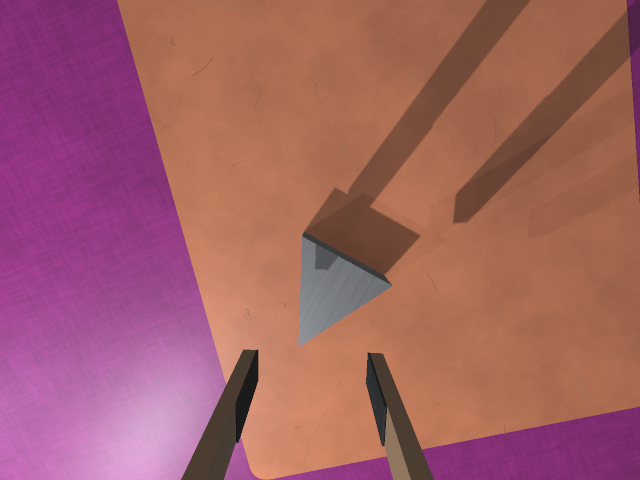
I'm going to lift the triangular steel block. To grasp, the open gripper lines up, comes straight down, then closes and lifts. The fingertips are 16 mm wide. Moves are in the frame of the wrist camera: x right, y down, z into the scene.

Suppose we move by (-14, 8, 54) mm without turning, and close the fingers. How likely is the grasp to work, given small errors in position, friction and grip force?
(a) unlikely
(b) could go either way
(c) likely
a

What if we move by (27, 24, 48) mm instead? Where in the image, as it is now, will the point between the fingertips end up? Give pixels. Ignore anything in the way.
(356, 373)
